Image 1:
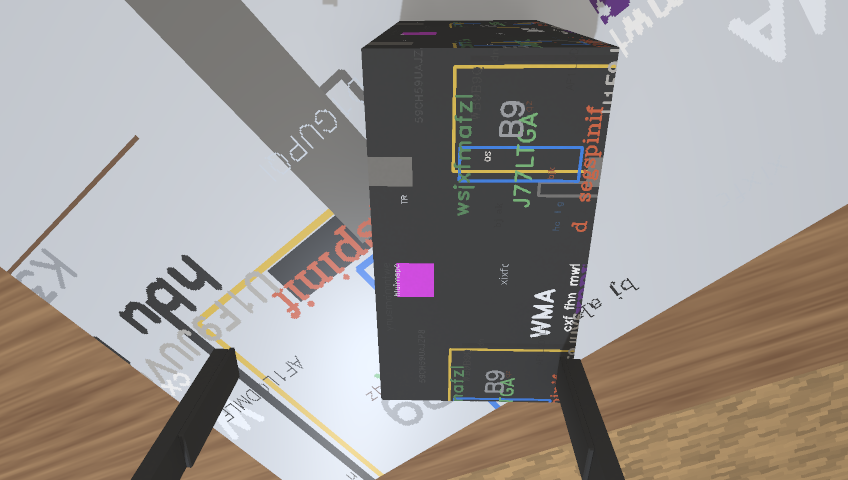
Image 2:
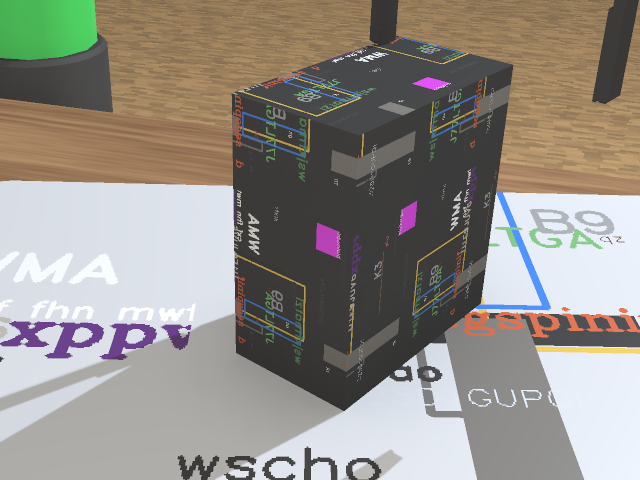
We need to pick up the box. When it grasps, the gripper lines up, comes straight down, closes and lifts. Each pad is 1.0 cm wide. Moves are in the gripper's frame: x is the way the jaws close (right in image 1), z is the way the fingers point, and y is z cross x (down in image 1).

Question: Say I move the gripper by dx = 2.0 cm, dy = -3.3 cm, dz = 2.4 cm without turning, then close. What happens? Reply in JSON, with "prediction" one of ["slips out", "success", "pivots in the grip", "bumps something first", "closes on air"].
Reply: {"prediction": "success"}

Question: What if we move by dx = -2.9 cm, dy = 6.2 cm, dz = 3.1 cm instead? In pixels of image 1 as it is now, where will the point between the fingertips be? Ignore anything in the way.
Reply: (328, 443)

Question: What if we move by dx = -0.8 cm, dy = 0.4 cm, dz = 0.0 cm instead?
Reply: (365, 376)

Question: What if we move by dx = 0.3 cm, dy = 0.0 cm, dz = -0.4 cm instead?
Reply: (405, 378)

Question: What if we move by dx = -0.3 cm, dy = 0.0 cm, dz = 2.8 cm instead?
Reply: (392, 306)
